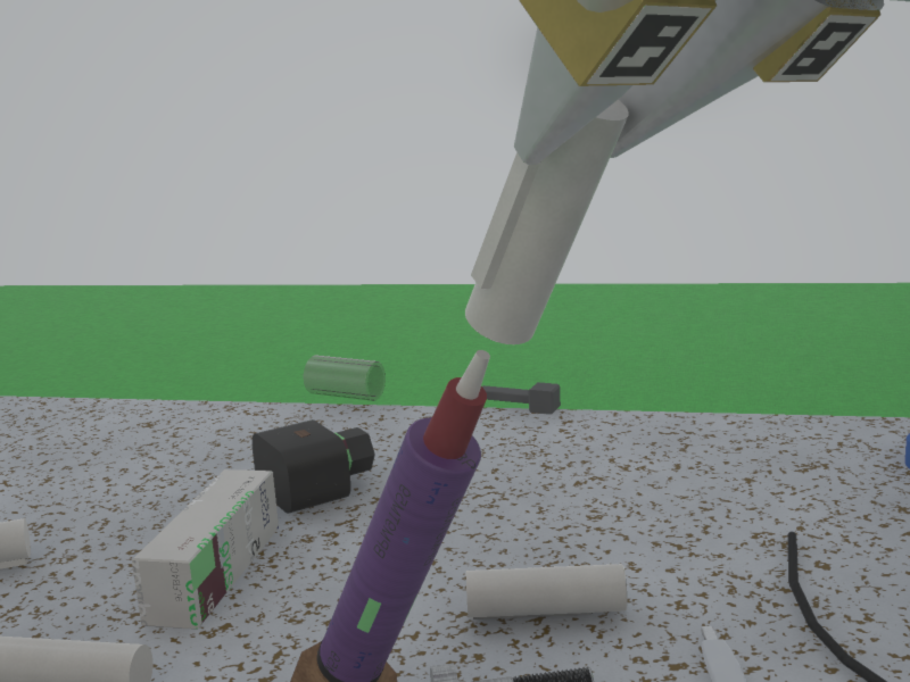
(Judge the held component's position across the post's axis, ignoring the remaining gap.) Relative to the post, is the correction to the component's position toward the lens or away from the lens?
Toward the lens

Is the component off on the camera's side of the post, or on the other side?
the other side
